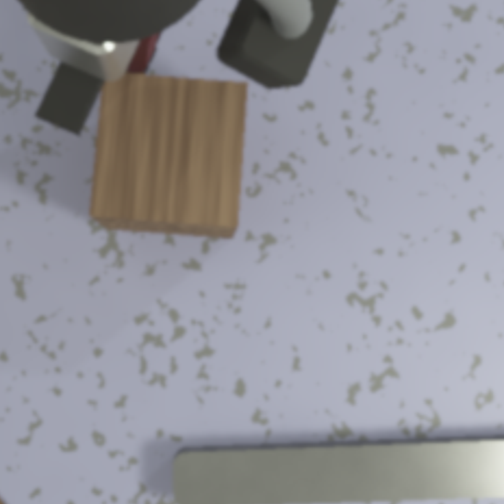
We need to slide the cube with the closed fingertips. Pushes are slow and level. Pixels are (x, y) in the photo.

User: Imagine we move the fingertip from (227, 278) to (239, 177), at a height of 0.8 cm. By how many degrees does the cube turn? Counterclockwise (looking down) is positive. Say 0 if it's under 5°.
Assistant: 44
